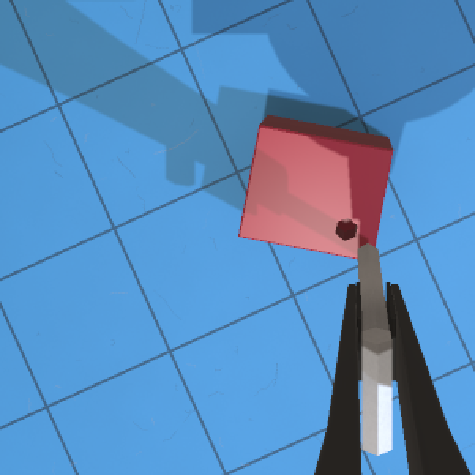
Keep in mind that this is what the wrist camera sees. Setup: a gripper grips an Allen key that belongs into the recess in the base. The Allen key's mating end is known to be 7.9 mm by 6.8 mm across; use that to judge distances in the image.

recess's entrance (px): [346, 229]
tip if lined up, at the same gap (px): [346, 233]
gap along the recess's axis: 4 mm

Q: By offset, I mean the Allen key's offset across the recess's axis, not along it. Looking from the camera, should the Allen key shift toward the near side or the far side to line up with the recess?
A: Near side

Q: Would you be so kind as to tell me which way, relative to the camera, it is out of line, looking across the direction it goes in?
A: Away from the camera
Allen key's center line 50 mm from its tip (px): [374, 327]
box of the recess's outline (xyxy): [335, 218, 357, 240]

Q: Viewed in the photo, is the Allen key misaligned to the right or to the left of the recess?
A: Right

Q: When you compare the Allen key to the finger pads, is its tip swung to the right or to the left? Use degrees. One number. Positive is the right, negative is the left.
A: 0
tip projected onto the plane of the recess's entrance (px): [367, 250]

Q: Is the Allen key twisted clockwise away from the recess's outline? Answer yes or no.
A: No

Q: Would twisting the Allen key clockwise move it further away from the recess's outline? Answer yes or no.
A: No
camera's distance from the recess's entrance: 22.2 cm
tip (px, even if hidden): [367, 254]
